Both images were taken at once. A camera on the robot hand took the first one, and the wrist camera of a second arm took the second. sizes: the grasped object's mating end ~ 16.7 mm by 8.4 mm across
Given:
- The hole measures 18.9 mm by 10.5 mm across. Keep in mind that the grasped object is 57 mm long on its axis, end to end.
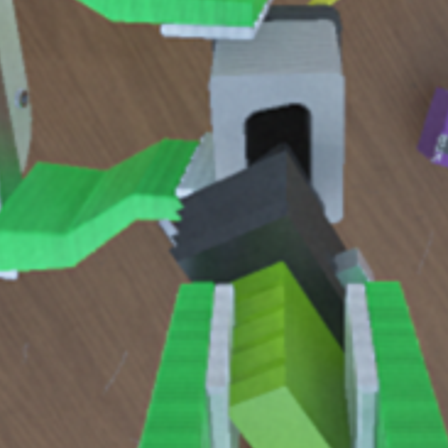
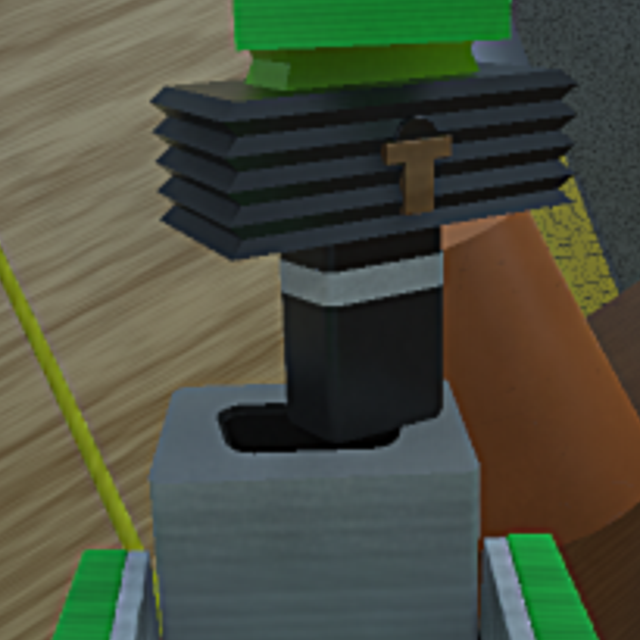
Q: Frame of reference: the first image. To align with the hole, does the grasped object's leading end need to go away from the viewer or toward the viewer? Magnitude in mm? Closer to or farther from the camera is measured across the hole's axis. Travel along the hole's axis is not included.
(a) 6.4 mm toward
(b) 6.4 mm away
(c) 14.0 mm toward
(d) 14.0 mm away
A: a

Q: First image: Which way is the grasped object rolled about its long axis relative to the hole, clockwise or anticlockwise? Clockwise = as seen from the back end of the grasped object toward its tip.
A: Anticlockwise

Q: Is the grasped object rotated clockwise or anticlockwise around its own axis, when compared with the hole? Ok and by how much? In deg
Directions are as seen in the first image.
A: Anticlockwise, 27°

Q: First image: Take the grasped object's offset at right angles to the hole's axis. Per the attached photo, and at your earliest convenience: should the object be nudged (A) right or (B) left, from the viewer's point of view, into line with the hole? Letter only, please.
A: B

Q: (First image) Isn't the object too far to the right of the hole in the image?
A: Yes
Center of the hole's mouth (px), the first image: [278, 152]
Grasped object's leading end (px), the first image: [286, 182]
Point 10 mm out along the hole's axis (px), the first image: [278, 184]
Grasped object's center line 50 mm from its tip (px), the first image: [292, 405]
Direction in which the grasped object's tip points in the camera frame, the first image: [0.03, -0.43, 0.90]
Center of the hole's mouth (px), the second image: [311, 425]
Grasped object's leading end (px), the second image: [371, 416]
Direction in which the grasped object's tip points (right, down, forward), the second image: [0.04, 0.97, 0.25]
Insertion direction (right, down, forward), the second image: [0.04, 0.97, 0.25]
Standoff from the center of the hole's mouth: 0.2 mm
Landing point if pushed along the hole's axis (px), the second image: [371, 417]
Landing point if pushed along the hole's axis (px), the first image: [286, 181]

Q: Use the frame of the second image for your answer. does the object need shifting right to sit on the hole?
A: no

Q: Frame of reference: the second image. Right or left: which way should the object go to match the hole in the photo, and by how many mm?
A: Left, 6.4 mm
